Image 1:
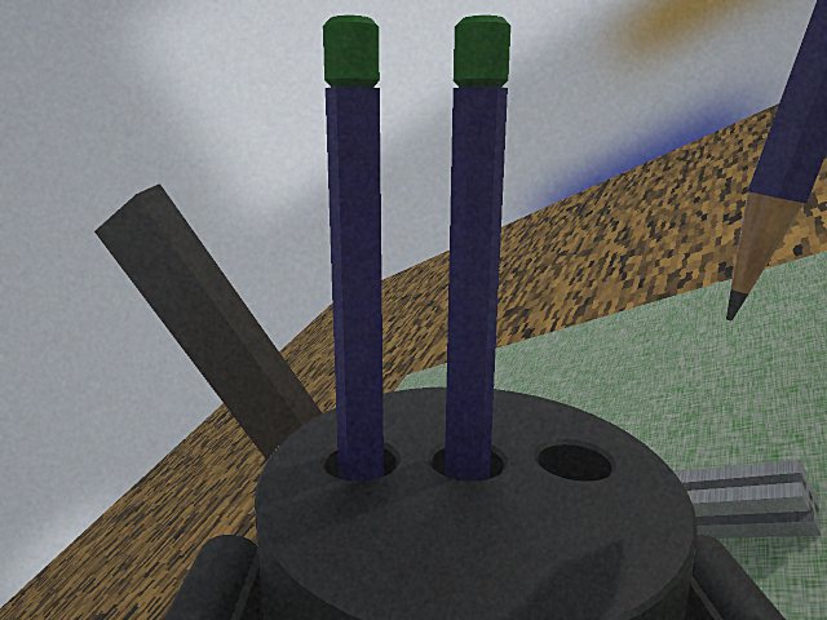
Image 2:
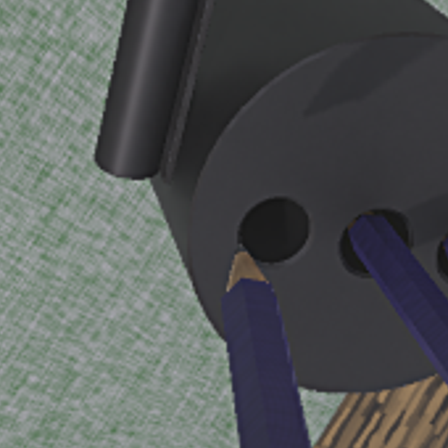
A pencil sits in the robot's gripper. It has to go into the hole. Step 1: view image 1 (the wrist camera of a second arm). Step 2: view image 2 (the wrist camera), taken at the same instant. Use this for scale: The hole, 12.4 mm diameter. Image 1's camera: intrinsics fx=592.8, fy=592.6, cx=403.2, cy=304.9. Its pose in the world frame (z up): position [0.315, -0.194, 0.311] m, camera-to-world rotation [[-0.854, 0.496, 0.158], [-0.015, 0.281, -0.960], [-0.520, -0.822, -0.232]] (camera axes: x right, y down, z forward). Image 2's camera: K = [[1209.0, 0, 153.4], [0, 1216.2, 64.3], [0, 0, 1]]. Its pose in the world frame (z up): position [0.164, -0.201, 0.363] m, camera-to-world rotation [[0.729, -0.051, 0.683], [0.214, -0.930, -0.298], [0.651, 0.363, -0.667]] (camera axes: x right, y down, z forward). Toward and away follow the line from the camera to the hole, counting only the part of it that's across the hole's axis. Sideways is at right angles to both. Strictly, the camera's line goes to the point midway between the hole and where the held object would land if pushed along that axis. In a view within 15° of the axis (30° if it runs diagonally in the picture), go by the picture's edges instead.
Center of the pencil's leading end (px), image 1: (729, 320)
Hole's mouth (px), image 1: (574, 458)
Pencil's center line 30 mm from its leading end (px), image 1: (812, 100)
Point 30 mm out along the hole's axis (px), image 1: (589, 291)
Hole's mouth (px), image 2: (276, 233)
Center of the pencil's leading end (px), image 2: (240, 246)
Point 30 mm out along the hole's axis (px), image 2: (331, 327)
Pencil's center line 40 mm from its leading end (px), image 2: (267, 397)
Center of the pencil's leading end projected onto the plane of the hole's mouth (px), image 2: (197, 163)
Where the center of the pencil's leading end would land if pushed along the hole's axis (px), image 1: (700, 496)
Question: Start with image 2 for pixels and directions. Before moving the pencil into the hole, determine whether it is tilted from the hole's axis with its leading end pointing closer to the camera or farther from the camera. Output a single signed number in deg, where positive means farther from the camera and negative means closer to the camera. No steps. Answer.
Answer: 8
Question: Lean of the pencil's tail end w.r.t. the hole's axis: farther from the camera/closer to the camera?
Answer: Closer
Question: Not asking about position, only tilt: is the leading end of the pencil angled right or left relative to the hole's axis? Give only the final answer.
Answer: Right
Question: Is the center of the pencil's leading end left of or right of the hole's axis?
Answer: Left
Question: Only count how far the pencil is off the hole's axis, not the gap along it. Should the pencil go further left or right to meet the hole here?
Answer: right
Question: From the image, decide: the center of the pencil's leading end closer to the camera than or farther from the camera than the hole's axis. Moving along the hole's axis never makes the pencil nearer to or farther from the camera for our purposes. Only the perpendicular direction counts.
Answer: Closer
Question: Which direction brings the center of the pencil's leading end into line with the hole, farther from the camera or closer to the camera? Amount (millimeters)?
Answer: Farther, 19 mm
